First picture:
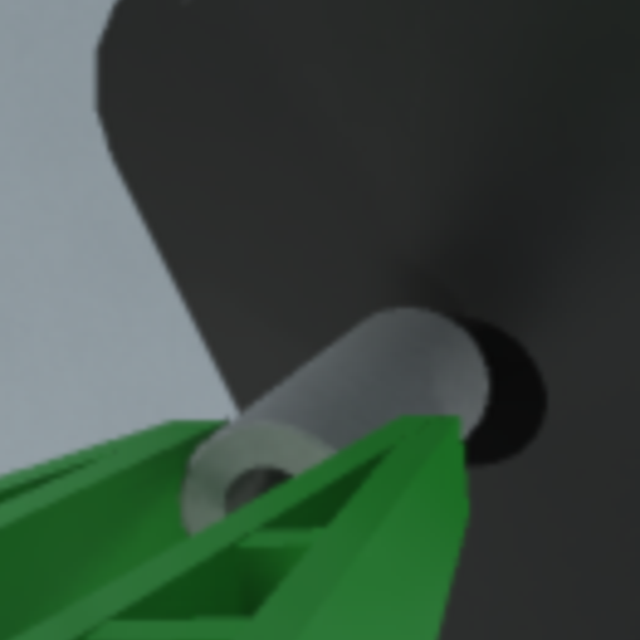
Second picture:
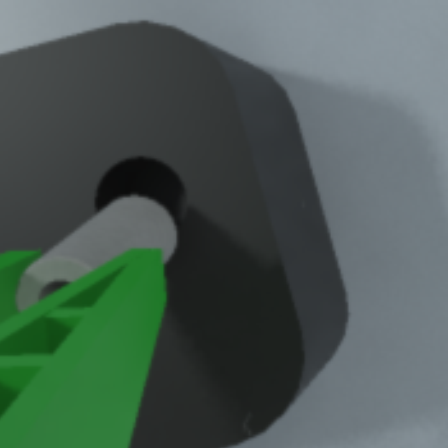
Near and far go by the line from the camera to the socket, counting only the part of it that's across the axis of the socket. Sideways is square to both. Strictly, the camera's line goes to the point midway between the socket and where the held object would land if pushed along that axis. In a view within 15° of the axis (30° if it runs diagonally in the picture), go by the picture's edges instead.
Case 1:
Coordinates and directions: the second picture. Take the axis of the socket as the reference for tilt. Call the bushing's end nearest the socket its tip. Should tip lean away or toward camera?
away
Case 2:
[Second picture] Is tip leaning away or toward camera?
toward
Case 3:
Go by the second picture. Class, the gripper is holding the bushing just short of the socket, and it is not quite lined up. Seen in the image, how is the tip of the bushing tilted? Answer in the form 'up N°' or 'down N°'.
up 12°
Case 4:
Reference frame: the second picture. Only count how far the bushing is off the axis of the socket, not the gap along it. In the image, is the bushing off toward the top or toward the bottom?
Bottom
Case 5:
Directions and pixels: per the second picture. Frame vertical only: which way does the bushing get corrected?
Toward the top
